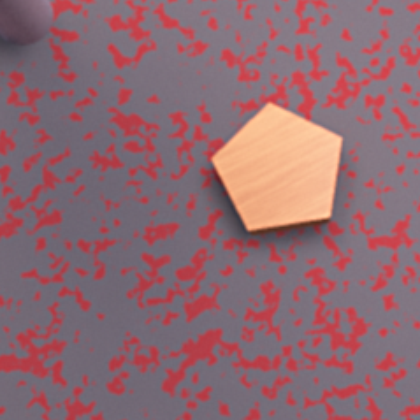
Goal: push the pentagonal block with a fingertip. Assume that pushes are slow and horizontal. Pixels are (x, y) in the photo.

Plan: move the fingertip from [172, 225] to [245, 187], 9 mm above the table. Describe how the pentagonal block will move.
It slides along with almost no turn.
